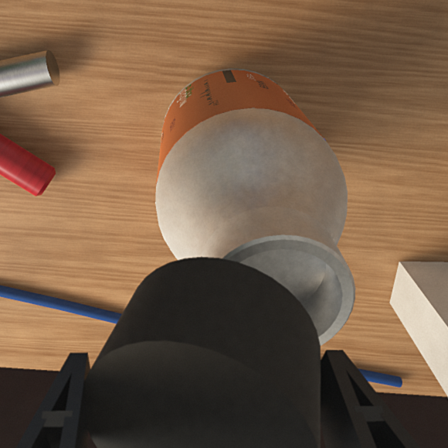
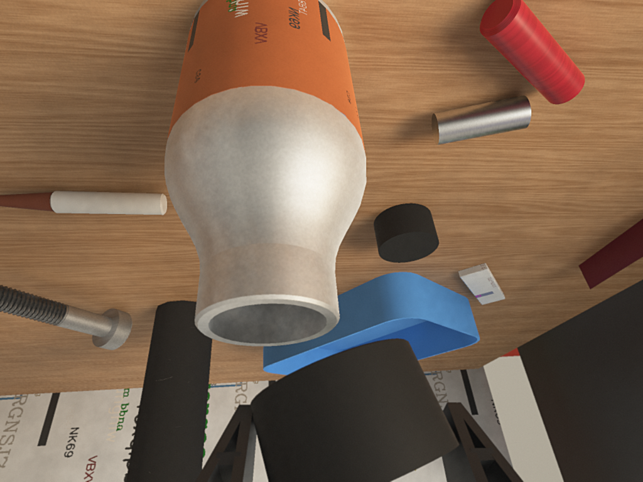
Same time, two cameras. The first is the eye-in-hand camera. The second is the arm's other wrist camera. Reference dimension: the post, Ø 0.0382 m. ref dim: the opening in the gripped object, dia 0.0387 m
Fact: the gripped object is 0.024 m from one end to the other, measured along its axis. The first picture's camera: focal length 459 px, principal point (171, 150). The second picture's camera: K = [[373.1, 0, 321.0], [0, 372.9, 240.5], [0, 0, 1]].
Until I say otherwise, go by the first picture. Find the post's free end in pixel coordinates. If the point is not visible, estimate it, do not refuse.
(278, 302)

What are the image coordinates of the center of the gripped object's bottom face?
(219, 338)

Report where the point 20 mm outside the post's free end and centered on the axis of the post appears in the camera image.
(297, 368)

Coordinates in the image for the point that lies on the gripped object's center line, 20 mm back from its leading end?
(197, 418)

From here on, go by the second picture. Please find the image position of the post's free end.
(269, 326)

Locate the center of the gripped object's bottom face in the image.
(332, 375)

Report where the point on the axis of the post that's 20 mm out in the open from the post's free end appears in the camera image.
(268, 406)

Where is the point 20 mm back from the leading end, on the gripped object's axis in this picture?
(363, 461)

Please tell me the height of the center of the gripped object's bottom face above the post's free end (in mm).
13.6 mm

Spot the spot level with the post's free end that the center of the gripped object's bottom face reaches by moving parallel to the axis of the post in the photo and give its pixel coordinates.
(327, 324)

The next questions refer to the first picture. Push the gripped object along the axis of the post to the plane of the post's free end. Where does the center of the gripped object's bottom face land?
(215, 297)

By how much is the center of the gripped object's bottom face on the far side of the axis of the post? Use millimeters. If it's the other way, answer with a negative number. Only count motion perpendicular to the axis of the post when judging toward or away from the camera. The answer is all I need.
-4.8

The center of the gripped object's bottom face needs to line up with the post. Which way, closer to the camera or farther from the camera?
farther

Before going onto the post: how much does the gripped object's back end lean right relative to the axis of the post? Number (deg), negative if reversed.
-16

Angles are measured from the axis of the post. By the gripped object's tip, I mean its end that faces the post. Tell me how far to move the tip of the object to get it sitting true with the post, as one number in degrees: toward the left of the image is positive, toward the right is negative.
16°

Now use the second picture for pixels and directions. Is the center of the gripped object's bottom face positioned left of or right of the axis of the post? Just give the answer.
right

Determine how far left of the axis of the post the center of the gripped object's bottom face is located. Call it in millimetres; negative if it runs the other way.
-15.9

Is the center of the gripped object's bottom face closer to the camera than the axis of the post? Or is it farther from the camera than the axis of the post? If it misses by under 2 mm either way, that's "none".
none

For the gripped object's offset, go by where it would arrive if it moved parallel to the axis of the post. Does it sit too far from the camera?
Yes.
